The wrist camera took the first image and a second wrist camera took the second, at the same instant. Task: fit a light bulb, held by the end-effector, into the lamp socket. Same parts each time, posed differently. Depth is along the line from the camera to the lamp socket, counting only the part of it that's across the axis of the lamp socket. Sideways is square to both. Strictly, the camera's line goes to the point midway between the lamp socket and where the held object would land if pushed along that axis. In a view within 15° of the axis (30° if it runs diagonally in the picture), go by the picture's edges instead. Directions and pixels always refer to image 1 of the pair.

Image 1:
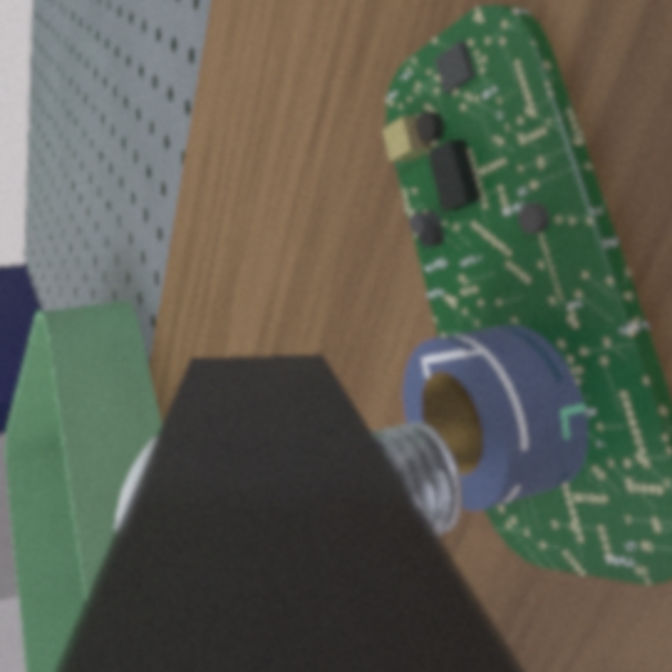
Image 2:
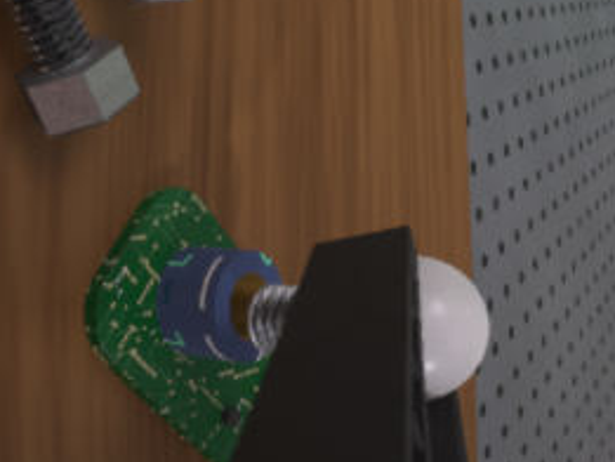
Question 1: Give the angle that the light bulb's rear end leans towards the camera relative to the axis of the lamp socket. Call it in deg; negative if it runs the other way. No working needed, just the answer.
0
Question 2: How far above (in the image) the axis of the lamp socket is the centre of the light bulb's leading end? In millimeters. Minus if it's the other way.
-6
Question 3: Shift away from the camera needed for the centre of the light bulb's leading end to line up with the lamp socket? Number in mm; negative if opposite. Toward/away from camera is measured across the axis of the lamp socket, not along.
5
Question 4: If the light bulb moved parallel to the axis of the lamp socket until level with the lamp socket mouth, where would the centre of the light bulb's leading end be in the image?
(485, 460)

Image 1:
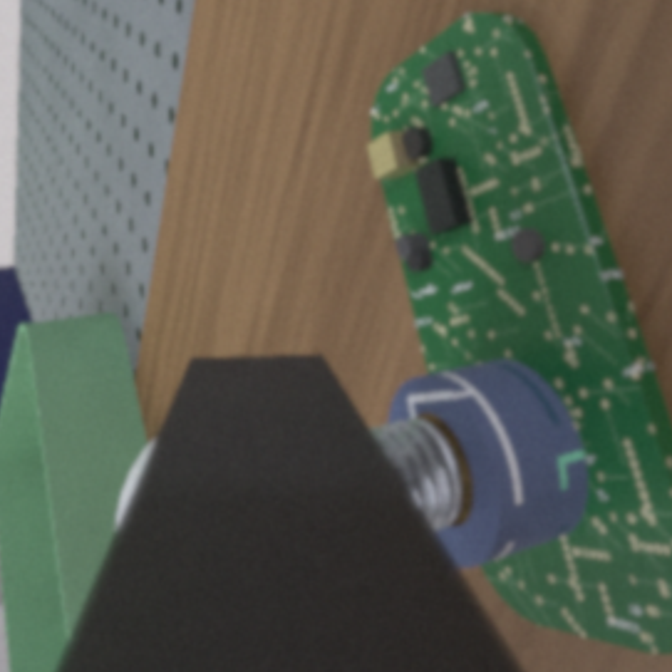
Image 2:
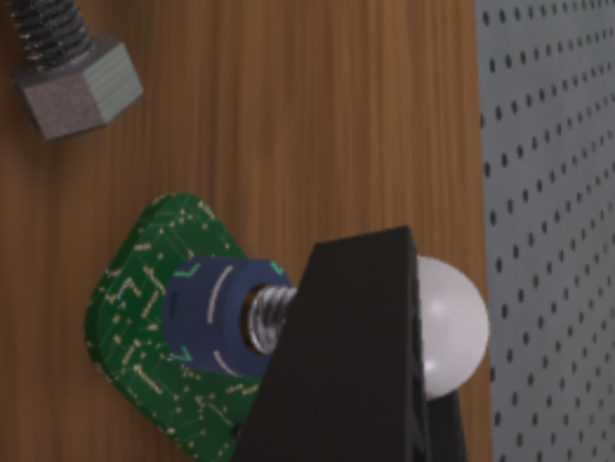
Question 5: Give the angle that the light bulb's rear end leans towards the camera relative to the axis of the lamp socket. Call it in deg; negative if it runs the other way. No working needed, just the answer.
0
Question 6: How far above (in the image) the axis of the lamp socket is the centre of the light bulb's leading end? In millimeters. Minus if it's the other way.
0
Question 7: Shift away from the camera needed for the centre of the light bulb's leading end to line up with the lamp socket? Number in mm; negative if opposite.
0
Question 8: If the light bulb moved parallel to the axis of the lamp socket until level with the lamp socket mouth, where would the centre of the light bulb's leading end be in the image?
(438, 468)

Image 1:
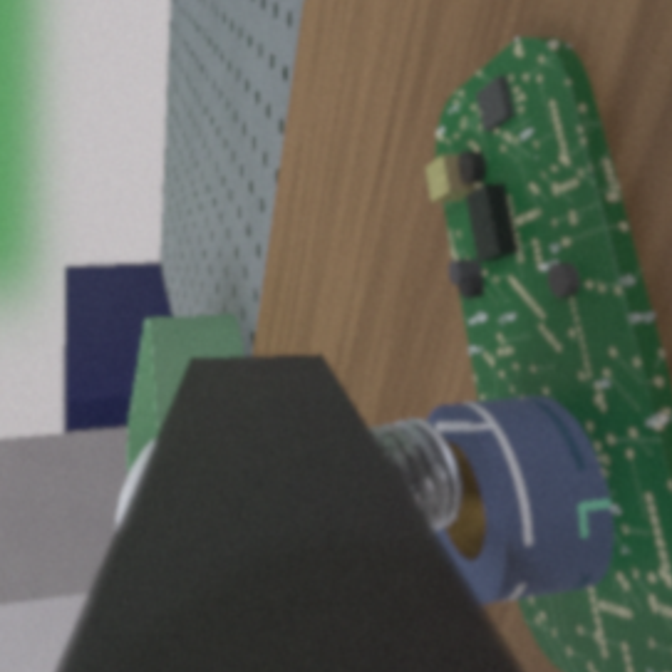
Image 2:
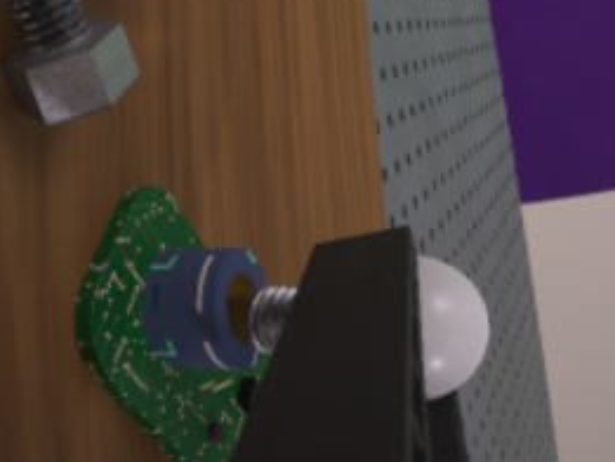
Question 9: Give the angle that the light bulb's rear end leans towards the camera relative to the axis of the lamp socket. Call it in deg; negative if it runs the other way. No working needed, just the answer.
10
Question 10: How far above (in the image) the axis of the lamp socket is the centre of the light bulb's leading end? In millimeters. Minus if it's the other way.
4
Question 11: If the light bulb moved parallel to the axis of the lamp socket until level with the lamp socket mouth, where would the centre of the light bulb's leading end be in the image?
(453, 467)

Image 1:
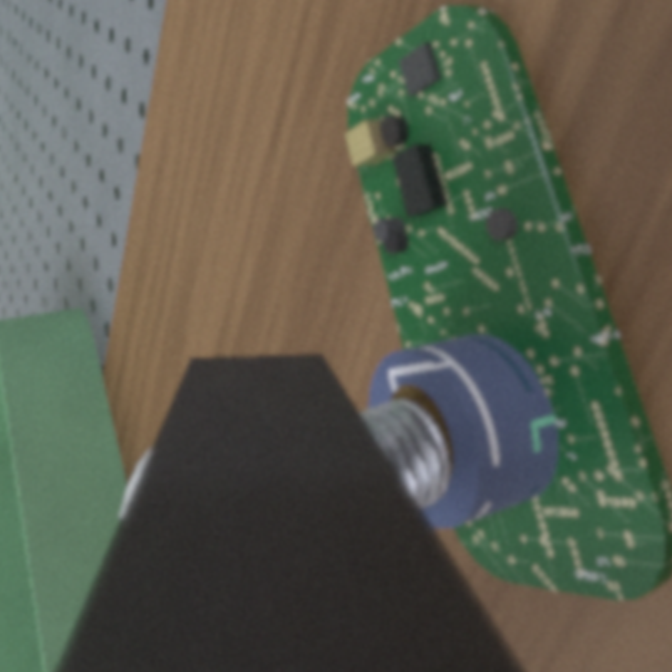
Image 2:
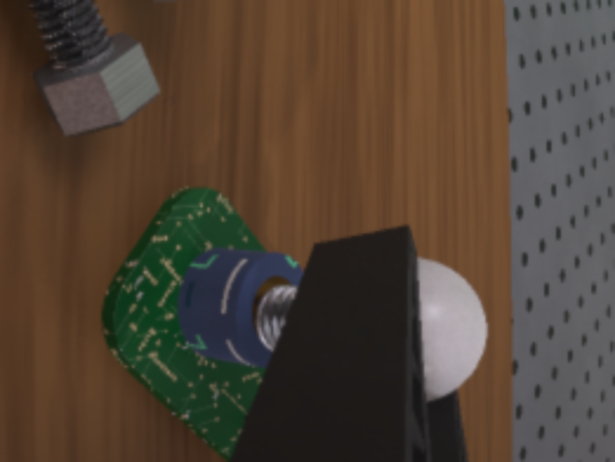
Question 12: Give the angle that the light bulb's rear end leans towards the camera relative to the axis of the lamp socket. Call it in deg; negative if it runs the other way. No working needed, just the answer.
2
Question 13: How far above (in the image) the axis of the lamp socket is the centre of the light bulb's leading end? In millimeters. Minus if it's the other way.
-1
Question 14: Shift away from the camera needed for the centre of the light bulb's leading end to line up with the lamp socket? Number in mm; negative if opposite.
2
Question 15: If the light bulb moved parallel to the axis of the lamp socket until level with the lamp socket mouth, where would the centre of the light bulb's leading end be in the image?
(431, 444)

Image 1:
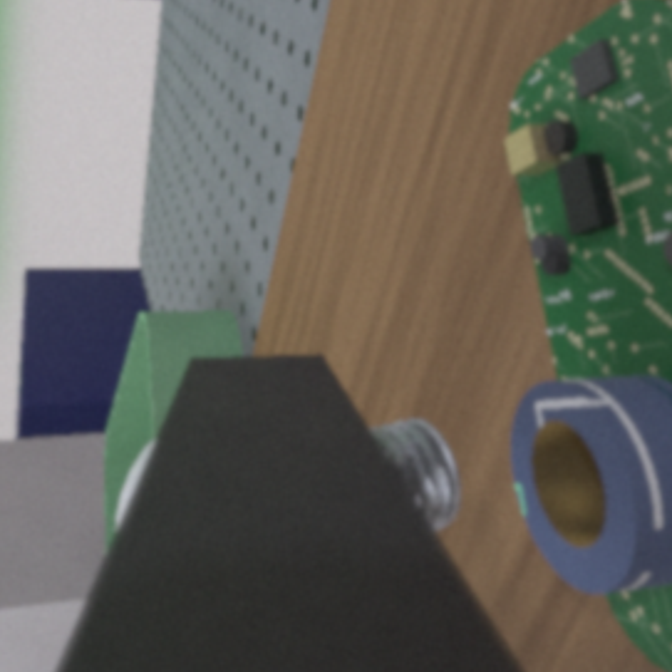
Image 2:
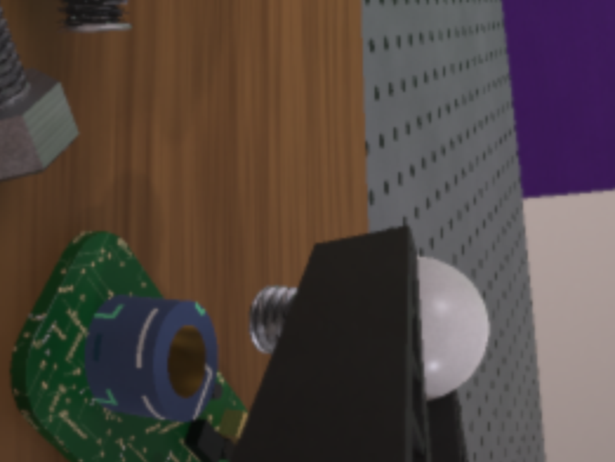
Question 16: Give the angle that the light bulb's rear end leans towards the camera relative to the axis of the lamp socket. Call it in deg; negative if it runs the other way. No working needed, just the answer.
7
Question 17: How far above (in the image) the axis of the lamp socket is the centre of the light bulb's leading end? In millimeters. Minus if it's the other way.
3
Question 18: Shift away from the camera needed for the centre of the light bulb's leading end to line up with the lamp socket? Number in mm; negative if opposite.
-12
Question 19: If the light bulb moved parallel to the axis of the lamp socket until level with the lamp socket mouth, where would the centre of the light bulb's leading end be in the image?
(509, 463)

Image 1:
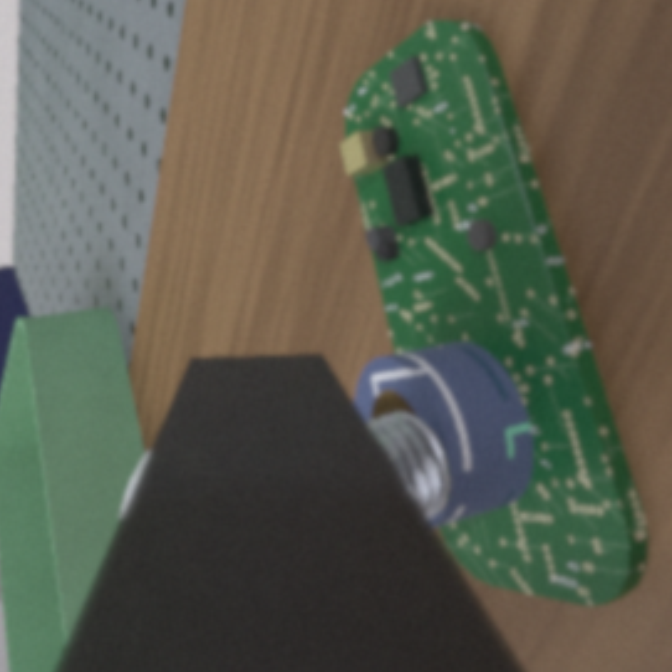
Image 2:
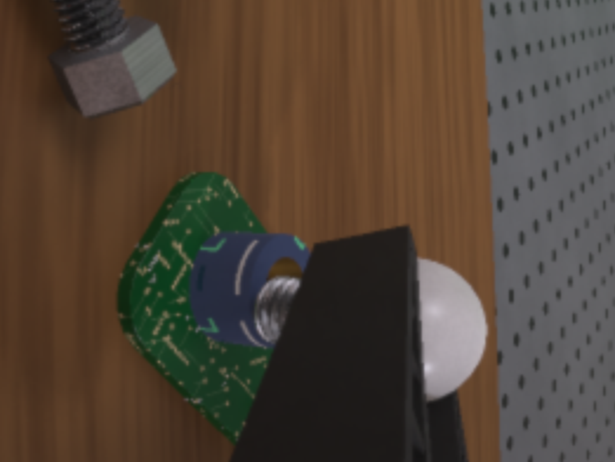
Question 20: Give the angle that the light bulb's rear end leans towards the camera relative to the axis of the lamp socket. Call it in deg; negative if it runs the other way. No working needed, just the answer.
7
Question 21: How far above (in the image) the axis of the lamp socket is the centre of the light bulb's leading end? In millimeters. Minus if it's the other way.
-3
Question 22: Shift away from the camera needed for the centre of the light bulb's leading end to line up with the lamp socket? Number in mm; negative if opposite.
6
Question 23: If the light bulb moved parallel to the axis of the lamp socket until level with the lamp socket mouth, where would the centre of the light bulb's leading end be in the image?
(426, 460)
